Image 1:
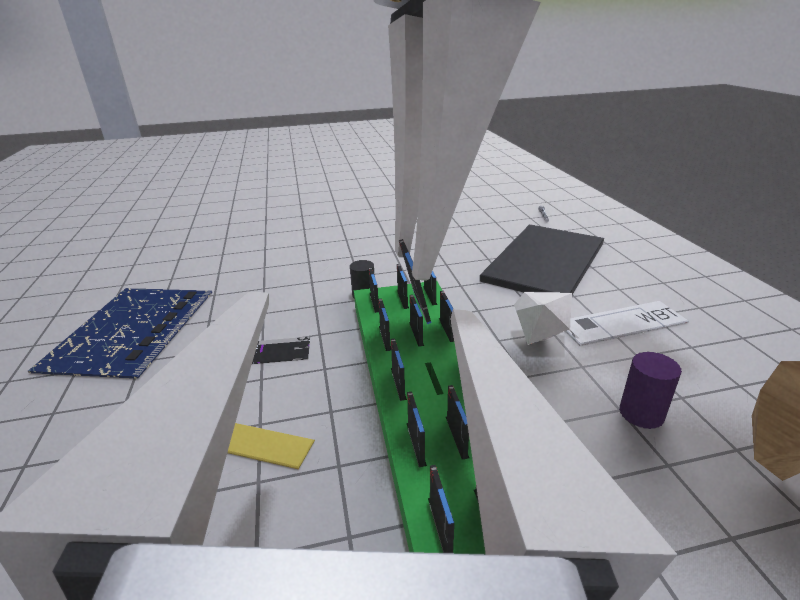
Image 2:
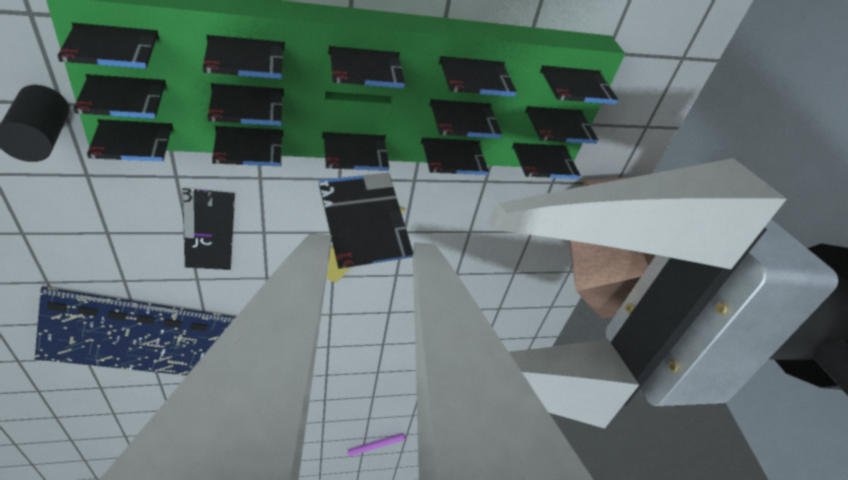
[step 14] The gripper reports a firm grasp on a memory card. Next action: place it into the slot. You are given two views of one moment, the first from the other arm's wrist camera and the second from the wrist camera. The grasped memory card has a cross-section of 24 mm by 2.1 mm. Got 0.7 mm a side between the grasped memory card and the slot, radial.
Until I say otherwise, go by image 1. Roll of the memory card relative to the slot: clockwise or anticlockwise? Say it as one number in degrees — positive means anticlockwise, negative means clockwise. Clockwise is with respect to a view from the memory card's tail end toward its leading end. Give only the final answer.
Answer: 1

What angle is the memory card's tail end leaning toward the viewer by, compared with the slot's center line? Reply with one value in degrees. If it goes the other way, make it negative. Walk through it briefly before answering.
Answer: If it were straight, the memory card would be seen about 58° from end-on
It's seen about 46° from end-on
Its tail end leans 58 - 46 = 12° toward the viewer, so its leading end points away from the viewer
Answer: 12

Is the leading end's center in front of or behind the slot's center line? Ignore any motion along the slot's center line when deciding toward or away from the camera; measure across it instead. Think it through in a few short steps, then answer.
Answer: Image 1: leading end at [422, 306], slot at [433, 377]
Image 2: leading end at [354, 177], slot at [359, 97]
Let g be the gap along the axis, d the offset away from image 1's camera, and s the offset to the right in image 1
s ≈ -5.7 mm
In image 1 it looks 32.8 mm out along the axis: 0.76 g + 0.65 d + 0.01 s = 32.8
In image 2 it looks -5.2 mm across the axis (right is positive): -0.89 d + 0.45 s = -5.2
Solving: g = 40.7 mm, d = 3.0 mm
Answer: Behind

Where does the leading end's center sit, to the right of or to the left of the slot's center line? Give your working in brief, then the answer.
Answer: Leading end at [422, 306], slot at [433, 377]
Gap along the axis ≈ 40.5 mm
Pushed straight in, it lands at [422, 374]
Its miss has a component of 11.2 px to the left
Scale that way ≈ 1.97 px/mm
Offset = 11.2 / 1.97 = 5.7 mm
Answer: Left

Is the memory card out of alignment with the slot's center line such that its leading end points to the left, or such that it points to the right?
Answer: Right
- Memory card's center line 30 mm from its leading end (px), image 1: [408, 258]
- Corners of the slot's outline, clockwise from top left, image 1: [424, 363], [430, 362], [443, 394], [436, 395]
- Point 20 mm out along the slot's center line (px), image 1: [434, 346]
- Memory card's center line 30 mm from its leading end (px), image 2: [375, 256]
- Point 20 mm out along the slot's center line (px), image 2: [363, 129]
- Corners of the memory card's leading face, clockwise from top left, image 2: [318, 179], [389, 172], [388, 175], [318, 183]
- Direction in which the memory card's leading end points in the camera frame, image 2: [-0.26, -0.86, 0.43]
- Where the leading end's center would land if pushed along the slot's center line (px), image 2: [346, 107]

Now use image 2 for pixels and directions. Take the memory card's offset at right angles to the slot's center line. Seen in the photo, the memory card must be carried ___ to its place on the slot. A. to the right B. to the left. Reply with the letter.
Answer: A

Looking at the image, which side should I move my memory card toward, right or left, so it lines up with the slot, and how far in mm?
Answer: Right, 5.1 mm
